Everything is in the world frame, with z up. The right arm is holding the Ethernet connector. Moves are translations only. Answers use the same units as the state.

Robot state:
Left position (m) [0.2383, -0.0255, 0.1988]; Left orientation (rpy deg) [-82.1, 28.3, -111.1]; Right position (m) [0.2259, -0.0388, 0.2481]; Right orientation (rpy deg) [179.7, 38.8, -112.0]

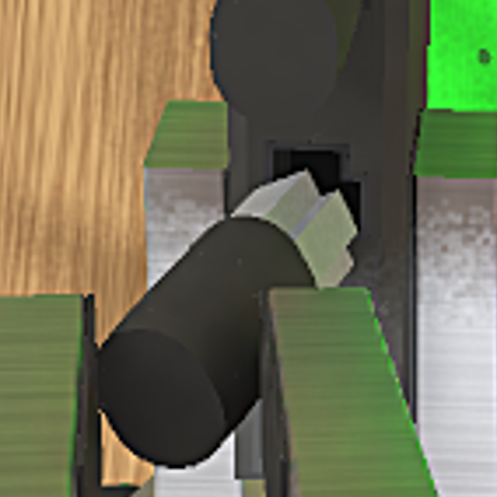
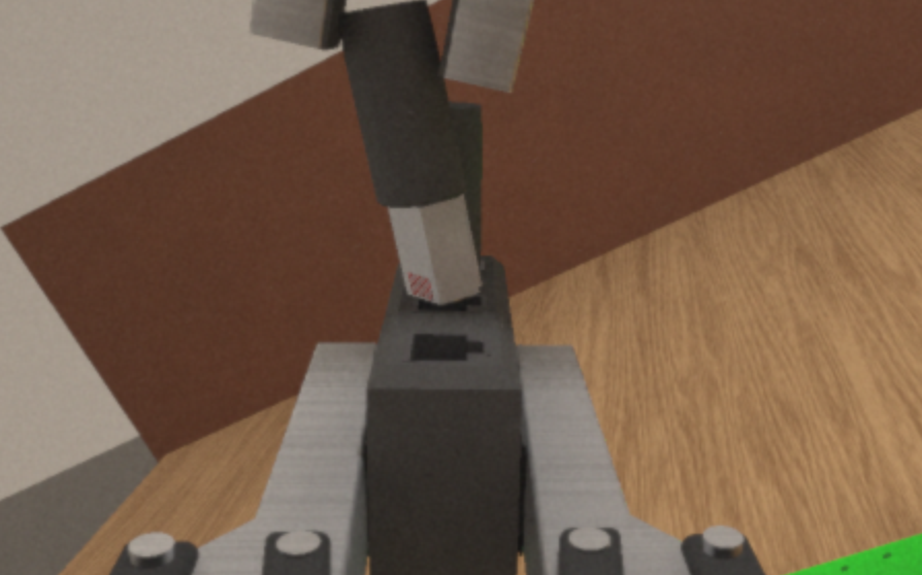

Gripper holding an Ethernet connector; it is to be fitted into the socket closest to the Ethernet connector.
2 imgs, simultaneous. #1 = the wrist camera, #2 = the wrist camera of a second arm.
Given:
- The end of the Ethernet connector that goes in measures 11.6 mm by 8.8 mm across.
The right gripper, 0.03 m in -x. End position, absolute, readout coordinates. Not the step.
[0.1959, -0.0388, 0.2481]
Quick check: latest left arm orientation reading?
[-82.1, 28.3, -111.1]
